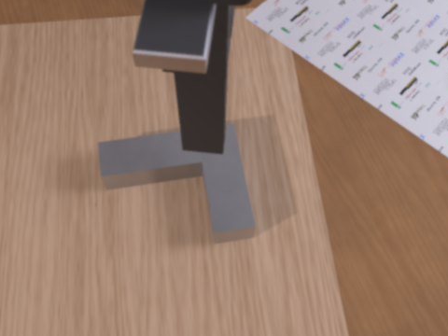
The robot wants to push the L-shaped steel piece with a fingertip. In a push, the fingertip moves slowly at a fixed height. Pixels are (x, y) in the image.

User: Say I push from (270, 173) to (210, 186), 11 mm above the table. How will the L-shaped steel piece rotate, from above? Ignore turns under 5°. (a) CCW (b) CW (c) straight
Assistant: b
